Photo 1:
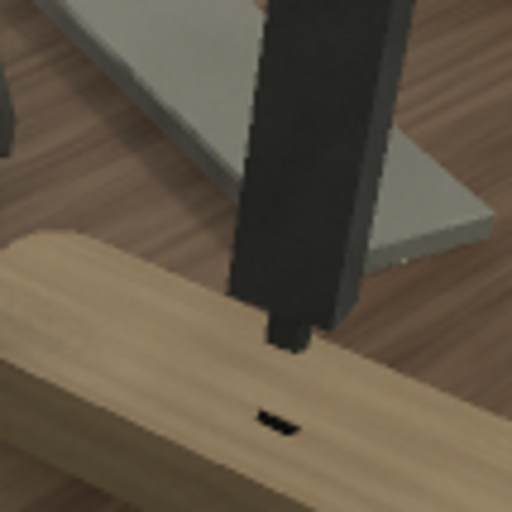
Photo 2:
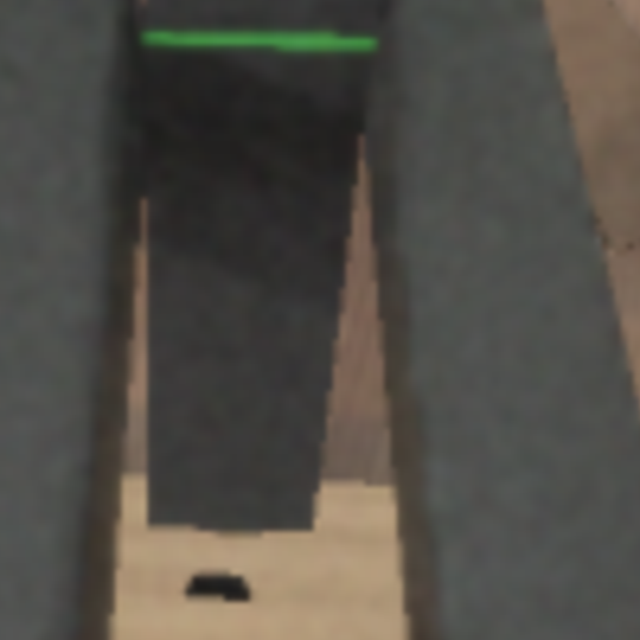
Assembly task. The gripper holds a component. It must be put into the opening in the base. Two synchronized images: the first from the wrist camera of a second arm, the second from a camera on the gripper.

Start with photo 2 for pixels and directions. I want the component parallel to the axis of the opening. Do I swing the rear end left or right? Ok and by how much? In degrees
3° left
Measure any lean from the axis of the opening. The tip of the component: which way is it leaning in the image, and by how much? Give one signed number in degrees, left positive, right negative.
3°
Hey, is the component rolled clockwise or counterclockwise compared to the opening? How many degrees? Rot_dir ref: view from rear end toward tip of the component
2° counterclockwise
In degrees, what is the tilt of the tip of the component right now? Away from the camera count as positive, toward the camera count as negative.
+4°
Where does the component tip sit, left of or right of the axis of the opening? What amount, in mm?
1.0 mm right
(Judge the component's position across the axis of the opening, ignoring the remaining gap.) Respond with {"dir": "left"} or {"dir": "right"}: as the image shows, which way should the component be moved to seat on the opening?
{"dir": "left"}
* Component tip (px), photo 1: (283, 345)
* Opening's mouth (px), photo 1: (277, 423)
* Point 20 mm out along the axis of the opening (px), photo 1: (308, 268)
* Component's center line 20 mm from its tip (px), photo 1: (313, 168)
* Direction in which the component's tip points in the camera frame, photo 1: [-0.04, 0.78, 0.63]
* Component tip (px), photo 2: (228, 522)
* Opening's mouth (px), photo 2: (218, 586)
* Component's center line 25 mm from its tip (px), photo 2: (239, 341)
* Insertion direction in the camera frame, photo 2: [0.05, 0.72, 0.69]
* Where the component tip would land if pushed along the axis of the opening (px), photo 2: (232, 590)
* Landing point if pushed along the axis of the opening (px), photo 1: (269, 418)
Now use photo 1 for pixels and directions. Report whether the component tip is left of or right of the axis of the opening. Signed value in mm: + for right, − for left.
-0.9
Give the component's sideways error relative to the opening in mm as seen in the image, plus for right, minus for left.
-0.9 mm
